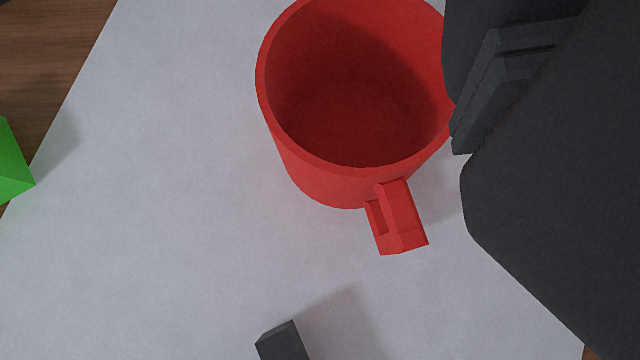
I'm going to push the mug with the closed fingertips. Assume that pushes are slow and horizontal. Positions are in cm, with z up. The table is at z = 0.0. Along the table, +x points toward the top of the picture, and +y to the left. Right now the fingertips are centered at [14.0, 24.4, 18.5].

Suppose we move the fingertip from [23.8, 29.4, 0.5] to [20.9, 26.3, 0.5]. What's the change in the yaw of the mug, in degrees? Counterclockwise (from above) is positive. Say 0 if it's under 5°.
0
